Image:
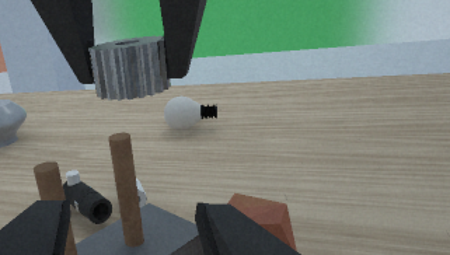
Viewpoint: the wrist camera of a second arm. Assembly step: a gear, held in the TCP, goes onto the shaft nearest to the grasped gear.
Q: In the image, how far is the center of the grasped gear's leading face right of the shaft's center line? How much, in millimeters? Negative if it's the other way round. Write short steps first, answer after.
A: Lower end at (133, 89), shaft at (119, 136)
Gap along the axis ≈ 22.8 mm
Pushed straight on, it lands at (138, 134)
Its miss has a component of 19.7 px right
Scale that way ≈ 2.01 px/mm
Offset = 19.7 / 2.01 = 9.8 mm
=> 9.8

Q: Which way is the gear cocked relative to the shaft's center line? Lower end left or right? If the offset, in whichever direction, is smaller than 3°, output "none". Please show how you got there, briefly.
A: Lower end at (133, 89)
20 mm back along its center line: (128, 46)
If it were straight, that would be at (128, 46)
The difference has a component of 0.0 px right
At about 2.22 px/mm, that's 0.0 / 2.22 = 0.0 mm
Its back end leans asin(0.0 / 20) = 0° that way
=> none

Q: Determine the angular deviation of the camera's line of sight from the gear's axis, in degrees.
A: 77°
